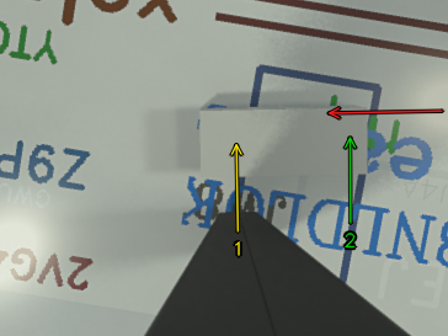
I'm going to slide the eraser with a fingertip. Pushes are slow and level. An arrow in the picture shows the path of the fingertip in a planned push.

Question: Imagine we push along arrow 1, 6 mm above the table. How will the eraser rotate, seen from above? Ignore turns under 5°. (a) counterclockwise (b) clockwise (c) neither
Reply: b
